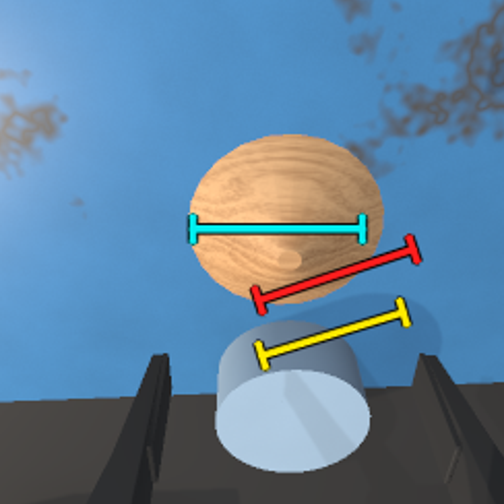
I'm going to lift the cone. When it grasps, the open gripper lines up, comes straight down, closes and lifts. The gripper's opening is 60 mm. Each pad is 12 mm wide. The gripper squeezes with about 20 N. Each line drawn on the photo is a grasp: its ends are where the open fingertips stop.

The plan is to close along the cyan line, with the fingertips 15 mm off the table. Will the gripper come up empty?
Yes
